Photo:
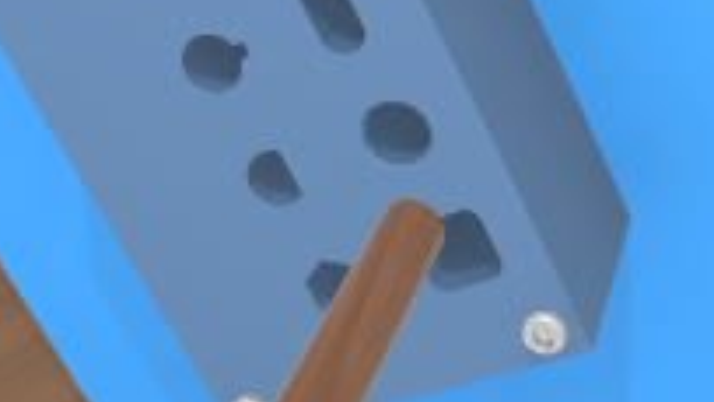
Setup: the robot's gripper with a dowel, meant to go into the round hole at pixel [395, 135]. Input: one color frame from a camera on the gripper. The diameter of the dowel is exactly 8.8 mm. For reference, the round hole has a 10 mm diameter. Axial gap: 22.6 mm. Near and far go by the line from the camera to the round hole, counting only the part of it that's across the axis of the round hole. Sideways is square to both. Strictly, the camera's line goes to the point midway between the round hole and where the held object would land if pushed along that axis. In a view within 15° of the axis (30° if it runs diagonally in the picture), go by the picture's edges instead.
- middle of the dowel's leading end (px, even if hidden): [413, 226]
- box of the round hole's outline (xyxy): [362, 103, 429, 166]
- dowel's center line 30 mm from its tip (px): [349, 346]
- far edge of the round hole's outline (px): [381, 161]
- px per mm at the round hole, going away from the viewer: 6.0
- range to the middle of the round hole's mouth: 22.7 cm
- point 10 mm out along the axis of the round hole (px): [377, 165]
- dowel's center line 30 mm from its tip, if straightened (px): [349, 346]
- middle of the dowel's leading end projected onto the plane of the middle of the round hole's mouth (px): [451, 153]
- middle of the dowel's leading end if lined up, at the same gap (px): [352, 206]
